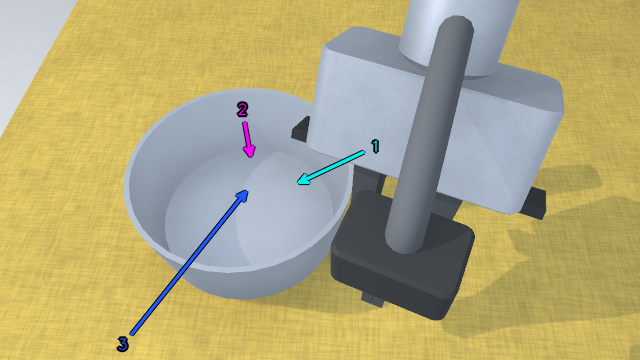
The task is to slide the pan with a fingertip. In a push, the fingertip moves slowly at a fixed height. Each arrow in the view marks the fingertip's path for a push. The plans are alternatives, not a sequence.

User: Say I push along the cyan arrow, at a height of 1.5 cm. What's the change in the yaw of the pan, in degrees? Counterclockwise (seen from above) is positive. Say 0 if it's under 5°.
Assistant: 0

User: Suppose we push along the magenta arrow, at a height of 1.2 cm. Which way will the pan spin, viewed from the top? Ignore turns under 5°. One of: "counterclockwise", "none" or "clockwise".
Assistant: none
